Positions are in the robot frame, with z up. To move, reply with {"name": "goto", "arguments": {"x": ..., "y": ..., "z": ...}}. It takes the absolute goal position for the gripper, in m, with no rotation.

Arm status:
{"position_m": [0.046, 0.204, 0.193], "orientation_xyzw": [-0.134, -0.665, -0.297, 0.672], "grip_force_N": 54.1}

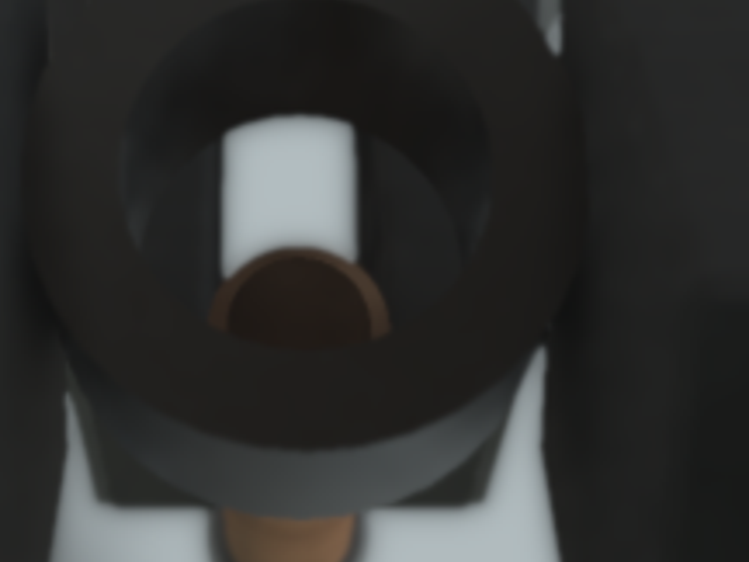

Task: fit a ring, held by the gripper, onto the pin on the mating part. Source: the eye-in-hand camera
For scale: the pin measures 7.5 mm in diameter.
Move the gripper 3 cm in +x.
{"name": "goto", "arguments": {"x": 0.076, "y": 0.204, "z": 0.193}}
